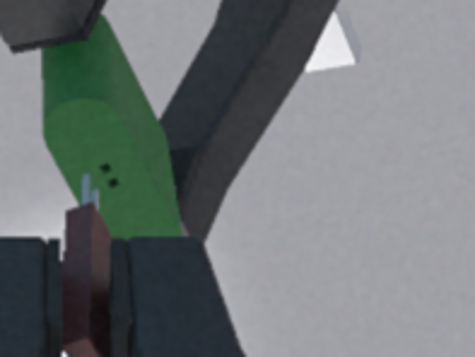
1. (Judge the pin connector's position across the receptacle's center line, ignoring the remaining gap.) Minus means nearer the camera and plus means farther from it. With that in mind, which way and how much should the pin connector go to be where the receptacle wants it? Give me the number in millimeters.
+6.4 mm
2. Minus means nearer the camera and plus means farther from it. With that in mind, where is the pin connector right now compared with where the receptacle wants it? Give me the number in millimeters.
-6.4 mm
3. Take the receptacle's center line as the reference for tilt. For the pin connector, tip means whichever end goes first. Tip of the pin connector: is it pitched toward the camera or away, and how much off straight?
Toward, 2°
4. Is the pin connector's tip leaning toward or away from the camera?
It's leaning toward the camera.
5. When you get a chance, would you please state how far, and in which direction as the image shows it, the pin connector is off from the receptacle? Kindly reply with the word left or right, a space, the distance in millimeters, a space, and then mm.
left 2.5 mm
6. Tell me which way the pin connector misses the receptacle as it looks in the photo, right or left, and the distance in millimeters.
Left, 2.5 millimeters
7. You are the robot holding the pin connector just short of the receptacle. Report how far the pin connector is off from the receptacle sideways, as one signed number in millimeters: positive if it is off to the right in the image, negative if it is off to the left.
-2.5 mm
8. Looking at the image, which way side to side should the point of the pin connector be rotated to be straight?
Left
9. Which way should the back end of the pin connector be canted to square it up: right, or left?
It should be canted right.
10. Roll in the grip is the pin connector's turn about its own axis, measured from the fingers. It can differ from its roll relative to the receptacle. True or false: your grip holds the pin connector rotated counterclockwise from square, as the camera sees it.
True
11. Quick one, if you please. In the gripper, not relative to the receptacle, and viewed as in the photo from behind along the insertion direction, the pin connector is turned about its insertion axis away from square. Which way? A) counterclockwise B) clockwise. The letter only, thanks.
A
